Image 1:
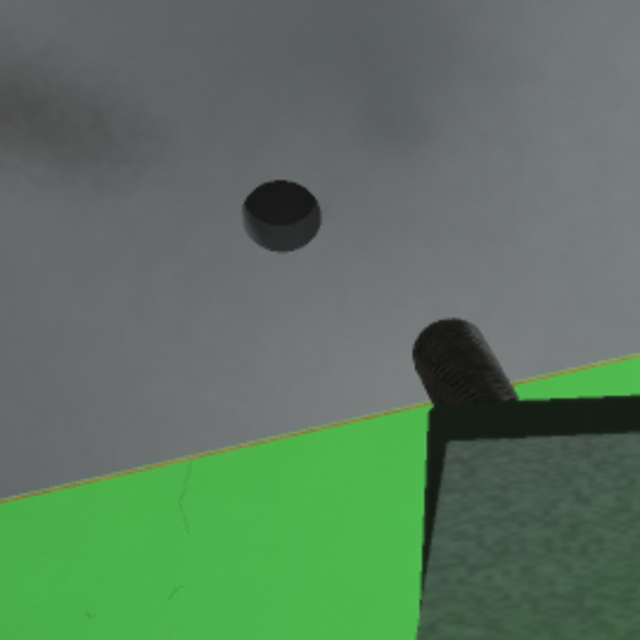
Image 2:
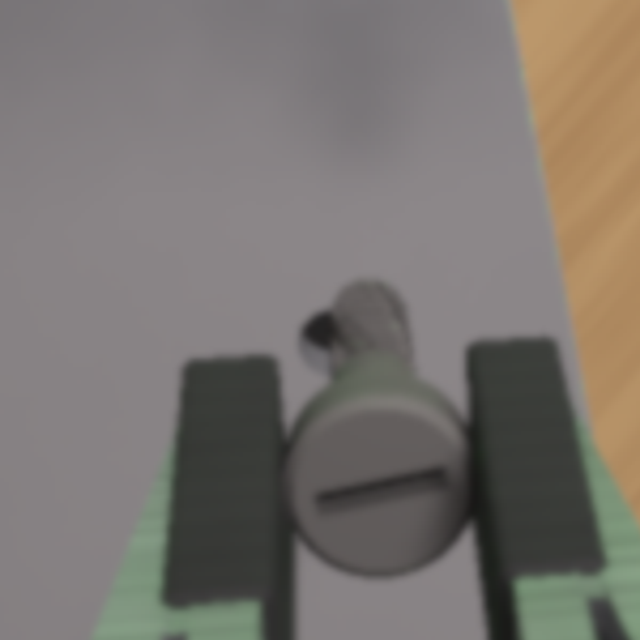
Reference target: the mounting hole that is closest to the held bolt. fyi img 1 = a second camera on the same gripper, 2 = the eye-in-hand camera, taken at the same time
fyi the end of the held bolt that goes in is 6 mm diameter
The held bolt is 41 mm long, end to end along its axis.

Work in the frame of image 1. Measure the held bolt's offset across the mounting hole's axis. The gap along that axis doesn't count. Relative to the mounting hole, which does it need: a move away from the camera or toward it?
toward

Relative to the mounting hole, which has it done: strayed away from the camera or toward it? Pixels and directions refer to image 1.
away

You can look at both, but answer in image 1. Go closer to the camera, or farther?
Closer.

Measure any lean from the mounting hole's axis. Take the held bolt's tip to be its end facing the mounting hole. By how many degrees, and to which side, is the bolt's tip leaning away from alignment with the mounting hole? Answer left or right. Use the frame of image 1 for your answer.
7 degrees, left

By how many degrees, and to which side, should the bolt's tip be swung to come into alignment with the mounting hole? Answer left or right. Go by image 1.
7 degrees, right

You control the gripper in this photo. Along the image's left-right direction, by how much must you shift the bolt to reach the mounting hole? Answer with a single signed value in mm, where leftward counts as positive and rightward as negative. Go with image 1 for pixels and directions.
+11.6 mm
